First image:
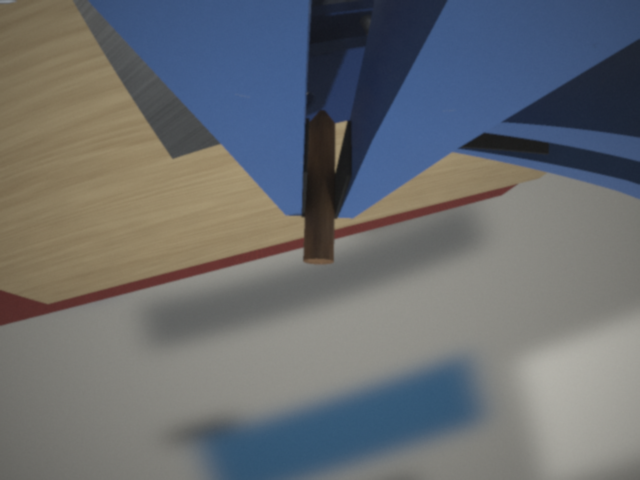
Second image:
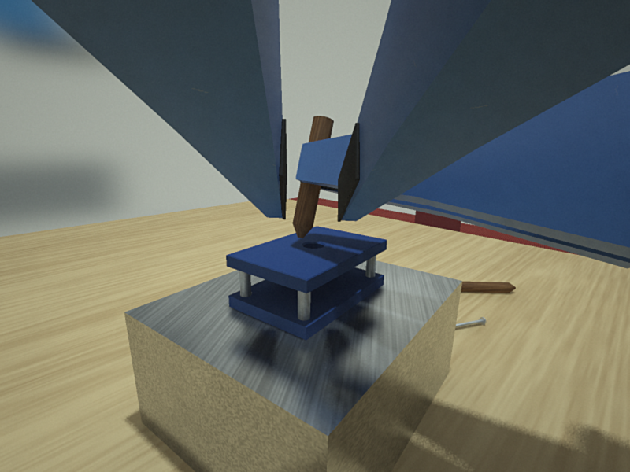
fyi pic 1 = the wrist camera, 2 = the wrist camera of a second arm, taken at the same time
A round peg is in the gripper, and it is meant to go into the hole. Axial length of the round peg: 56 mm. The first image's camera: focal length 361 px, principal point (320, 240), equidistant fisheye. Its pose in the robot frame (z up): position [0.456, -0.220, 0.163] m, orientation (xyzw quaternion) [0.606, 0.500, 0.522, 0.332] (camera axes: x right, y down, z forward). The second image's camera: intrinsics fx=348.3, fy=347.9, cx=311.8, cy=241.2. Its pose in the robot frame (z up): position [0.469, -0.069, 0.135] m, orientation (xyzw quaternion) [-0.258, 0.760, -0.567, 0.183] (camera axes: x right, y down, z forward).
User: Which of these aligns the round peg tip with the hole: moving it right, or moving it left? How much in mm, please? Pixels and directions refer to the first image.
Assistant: 6.0 mm left
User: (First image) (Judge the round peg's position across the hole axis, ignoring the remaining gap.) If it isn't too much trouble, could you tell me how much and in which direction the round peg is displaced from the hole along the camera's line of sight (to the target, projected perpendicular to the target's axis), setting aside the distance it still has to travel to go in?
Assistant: 4.2 mm away from the camera
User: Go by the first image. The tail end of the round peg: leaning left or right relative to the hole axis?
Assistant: Left
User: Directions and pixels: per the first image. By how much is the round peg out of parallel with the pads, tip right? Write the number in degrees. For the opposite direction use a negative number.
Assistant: 0
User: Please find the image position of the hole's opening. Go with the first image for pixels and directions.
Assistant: (301, 102)
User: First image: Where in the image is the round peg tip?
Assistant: (322, 111)
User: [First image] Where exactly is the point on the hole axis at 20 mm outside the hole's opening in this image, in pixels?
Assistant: (317, 147)
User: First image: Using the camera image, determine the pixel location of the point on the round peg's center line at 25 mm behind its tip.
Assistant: (320, 172)
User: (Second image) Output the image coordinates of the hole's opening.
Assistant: (313, 244)
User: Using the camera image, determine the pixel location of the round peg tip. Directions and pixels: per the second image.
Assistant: (300, 237)
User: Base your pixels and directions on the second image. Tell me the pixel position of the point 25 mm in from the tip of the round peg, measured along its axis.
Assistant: (310, 185)
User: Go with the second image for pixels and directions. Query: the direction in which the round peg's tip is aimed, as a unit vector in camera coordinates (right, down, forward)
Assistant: [-0.19, 0.98, 0.02]
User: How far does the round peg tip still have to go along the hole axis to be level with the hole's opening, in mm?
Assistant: 4.5 mm
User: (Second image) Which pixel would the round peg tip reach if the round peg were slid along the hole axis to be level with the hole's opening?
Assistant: (300, 247)
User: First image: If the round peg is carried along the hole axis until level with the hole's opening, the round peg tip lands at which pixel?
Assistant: (318, 102)
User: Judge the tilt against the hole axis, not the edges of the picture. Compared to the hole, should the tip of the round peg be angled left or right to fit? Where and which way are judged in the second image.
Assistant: Right.
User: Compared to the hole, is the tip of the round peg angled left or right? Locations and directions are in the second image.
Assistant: Left.
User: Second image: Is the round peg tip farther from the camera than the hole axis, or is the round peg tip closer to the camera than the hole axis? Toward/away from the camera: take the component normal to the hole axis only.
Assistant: Closer
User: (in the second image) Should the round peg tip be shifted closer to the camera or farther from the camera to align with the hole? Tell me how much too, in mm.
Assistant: 3.8 mm farther
